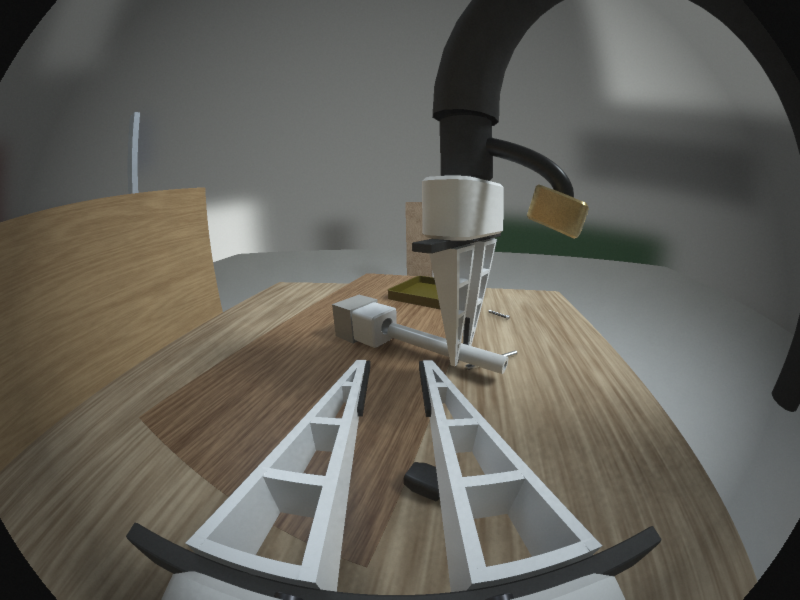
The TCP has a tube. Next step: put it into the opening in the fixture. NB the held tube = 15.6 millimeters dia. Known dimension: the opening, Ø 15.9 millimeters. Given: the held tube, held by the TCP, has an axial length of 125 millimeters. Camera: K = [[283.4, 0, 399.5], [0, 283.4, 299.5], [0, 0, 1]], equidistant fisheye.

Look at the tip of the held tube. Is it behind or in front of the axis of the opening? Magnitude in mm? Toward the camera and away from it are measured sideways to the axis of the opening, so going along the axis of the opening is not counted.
5.8 mm behind
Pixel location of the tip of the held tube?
(392, 329)
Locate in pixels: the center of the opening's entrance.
(387, 326)
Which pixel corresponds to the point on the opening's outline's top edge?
(389, 319)
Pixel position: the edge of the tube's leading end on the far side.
(396, 331)
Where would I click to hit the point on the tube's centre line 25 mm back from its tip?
(411, 336)
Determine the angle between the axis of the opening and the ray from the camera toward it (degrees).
52.2
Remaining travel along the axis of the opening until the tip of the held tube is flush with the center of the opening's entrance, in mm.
3.6 mm
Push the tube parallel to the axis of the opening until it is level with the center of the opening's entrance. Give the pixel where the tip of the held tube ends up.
(389, 329)
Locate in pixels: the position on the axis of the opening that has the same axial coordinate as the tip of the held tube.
(389, 327)
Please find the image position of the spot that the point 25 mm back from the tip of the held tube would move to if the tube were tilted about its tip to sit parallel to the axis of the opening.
(411, 336)
